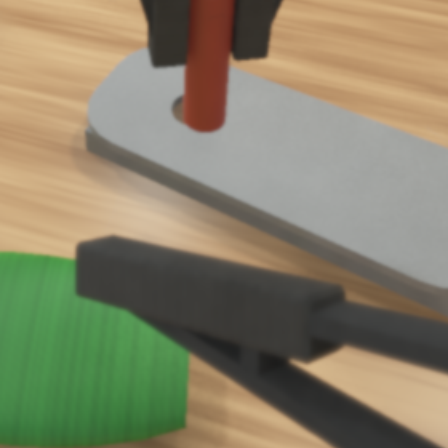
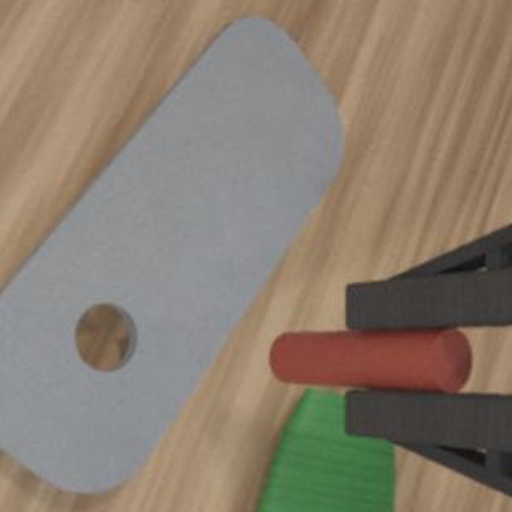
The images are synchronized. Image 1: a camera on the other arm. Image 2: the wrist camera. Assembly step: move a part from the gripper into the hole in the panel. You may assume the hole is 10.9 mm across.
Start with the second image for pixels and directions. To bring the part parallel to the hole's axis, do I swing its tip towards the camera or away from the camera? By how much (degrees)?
Towards, 2 degrees
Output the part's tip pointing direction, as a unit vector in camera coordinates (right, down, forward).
[-0.66, -0.01, 0.75]
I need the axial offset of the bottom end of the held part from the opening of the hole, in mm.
19.6 mm
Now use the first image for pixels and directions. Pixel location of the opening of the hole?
(195, 109)
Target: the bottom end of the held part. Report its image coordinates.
(204, 117)
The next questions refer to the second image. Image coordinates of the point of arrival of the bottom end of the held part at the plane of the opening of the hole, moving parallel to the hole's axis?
(216, 355)
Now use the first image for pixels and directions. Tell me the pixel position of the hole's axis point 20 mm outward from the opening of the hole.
(198, 43)
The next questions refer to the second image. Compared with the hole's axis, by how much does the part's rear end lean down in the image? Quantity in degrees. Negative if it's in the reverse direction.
0
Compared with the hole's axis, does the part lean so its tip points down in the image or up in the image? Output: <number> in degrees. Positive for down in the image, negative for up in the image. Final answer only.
0
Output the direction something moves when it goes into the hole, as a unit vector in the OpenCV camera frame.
[-0.68, -0.02, 0.73]
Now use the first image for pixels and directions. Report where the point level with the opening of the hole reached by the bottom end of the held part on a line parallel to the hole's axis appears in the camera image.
(201, 182)
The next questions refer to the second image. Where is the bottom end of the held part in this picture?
(289, 357)
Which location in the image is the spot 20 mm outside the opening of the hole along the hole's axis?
(177, 337)
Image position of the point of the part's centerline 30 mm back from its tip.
(435, 360)
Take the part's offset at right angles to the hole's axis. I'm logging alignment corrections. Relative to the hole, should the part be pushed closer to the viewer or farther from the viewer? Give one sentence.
It should be pushed closer to the viewer.
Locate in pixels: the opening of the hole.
(107, 337)
